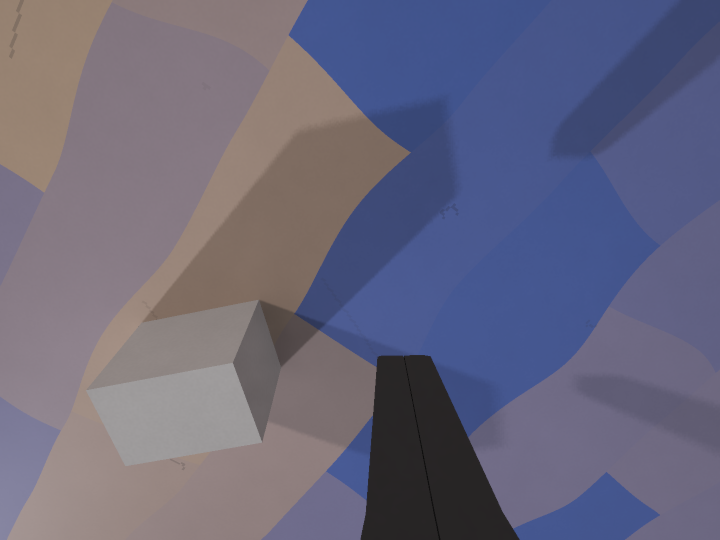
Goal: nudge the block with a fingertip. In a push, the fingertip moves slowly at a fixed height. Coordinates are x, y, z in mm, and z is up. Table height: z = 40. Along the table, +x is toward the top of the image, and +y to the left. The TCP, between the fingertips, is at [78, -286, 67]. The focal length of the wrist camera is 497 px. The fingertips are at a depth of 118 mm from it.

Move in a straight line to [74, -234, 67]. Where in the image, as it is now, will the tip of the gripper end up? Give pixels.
[187, 377]

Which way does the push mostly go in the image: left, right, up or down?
left

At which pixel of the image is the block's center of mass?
[196, 377]

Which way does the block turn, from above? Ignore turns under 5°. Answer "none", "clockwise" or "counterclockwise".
counterclockwise
